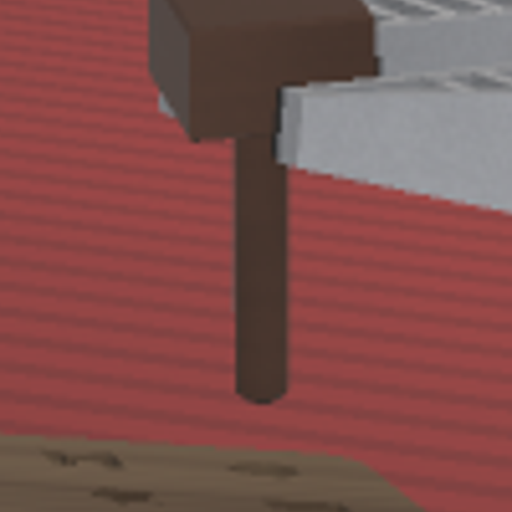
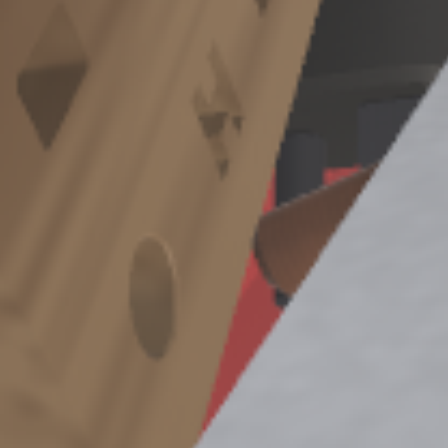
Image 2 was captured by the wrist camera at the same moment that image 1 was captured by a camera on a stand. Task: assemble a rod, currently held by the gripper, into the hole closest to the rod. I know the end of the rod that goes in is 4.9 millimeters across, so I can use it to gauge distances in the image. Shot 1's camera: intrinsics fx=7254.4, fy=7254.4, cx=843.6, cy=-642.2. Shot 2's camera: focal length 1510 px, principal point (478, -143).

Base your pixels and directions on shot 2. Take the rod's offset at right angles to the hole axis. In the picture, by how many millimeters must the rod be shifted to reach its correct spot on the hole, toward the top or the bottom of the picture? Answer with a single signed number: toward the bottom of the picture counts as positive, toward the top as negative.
+1 mm
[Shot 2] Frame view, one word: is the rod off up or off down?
up
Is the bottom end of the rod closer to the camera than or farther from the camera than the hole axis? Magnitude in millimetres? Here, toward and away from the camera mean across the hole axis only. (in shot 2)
0 mm
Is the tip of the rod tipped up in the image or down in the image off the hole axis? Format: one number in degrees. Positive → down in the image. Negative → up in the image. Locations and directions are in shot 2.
16
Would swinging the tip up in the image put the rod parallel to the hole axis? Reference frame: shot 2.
yes
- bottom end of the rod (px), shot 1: (262, 396)
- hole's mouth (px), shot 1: (262, 469)
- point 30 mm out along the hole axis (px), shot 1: (302, 138)
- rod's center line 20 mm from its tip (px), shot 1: (261, 189)
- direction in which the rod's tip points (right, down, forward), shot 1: [-0.02, 0.96, 0.27]
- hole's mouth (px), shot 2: (155, 295)
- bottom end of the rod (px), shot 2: (266, 260)
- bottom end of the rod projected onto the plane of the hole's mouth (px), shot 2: (156, 273)
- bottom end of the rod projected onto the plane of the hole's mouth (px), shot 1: (253, 470)
